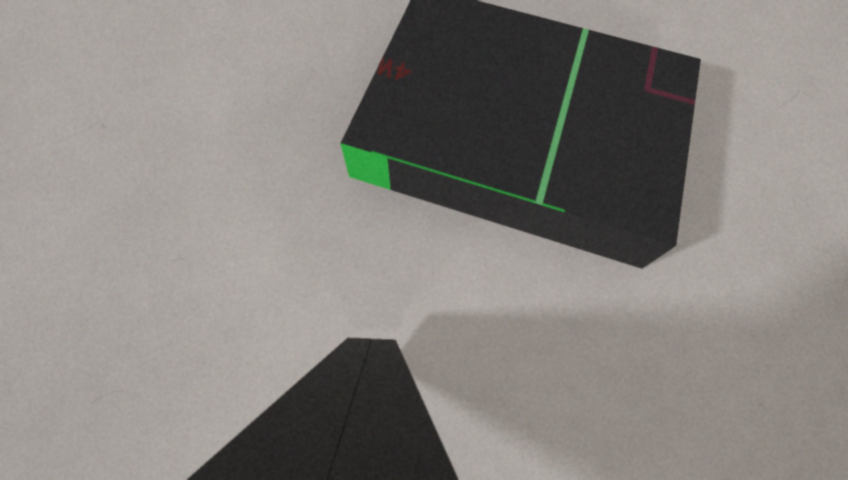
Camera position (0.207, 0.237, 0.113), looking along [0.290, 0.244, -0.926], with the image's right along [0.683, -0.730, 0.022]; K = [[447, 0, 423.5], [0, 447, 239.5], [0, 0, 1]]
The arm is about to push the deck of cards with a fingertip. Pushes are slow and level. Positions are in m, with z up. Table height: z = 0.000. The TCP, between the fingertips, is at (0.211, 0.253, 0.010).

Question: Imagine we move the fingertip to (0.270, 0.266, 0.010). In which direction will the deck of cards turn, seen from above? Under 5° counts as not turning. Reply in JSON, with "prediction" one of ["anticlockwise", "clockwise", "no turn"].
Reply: {"prediction": "no turn"}

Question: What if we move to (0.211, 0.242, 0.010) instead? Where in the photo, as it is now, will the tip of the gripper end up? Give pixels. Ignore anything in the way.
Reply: (408, 392)

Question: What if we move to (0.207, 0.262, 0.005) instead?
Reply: (335, 347)

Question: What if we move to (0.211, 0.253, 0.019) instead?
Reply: (368, 350)

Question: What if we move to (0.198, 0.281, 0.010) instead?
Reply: (250, 314)
